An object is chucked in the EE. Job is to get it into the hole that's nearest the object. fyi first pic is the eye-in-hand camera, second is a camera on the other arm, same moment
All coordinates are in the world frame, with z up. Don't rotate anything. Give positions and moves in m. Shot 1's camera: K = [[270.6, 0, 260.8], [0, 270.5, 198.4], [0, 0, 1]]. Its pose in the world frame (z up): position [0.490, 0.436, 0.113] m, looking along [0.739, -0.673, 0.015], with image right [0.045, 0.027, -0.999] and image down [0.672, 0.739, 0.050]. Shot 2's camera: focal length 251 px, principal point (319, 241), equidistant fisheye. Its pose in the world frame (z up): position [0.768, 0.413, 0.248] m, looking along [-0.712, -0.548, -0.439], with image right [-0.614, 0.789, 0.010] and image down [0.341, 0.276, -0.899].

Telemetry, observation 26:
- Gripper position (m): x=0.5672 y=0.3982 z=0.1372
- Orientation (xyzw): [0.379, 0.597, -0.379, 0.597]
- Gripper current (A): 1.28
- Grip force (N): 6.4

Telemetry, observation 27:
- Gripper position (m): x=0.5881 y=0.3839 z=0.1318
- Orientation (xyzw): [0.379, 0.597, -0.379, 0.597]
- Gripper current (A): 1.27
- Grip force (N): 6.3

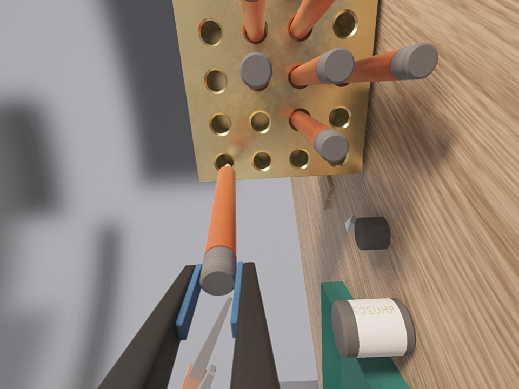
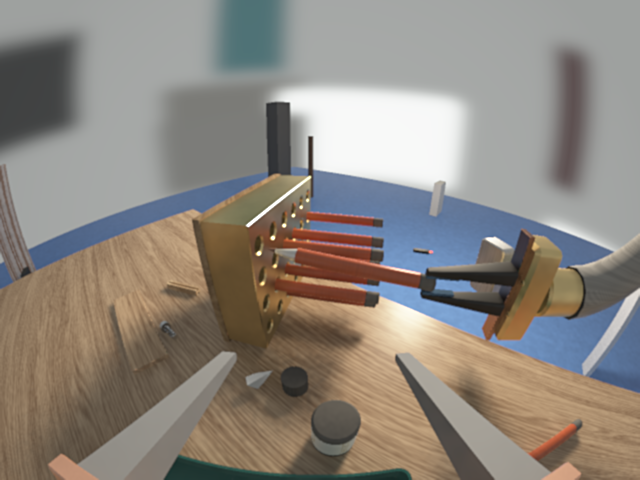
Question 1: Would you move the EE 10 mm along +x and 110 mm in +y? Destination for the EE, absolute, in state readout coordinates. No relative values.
x=0.5981 y=0.4939 z=0.1318

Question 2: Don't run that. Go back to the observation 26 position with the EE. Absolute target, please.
x=0.5672 y=0.3982 z=0.1372
